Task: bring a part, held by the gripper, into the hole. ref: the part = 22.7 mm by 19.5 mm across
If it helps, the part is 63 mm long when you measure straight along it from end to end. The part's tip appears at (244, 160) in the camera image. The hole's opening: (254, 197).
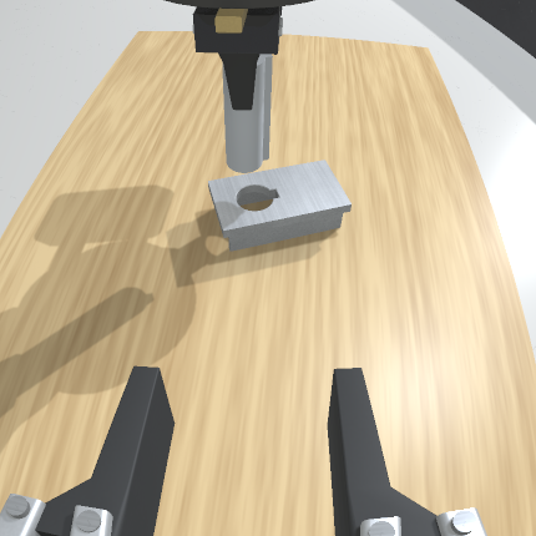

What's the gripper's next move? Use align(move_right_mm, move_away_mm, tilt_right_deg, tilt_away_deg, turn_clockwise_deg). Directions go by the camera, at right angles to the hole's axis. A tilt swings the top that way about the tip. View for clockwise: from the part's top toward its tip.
align(5.4, 2.8, -1, 2, 0)
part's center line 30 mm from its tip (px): (244, 115)
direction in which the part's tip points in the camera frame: [-0.01, 0.68, 0.74]
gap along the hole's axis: 30.0 mm
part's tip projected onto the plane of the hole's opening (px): (245, 200)
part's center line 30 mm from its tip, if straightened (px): (243, 114)
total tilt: 2.3 degrees
